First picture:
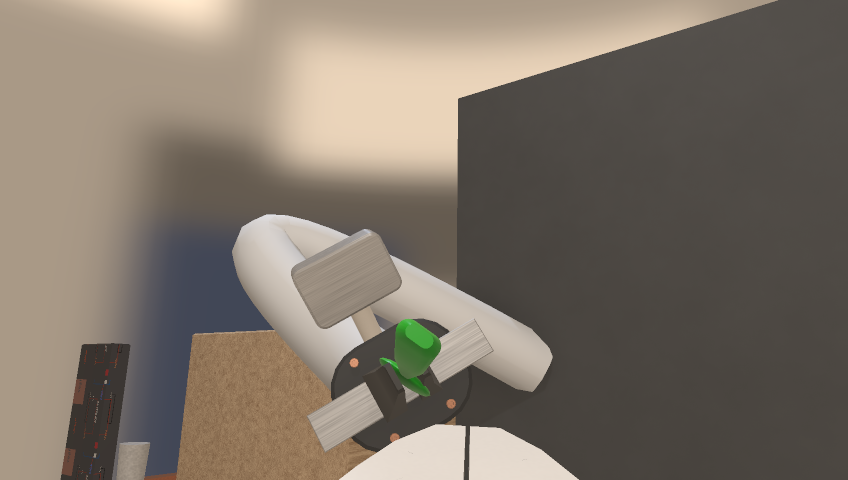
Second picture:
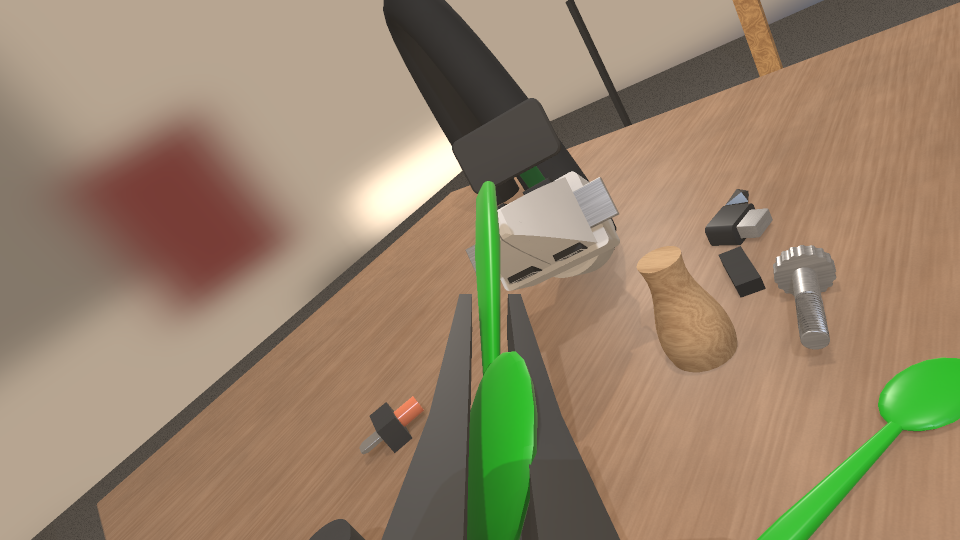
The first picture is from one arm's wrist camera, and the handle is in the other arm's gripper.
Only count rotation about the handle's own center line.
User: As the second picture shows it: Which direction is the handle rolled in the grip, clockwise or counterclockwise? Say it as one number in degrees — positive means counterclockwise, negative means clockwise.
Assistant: -24.6
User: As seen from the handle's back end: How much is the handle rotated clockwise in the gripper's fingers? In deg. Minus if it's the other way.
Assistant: 24.6
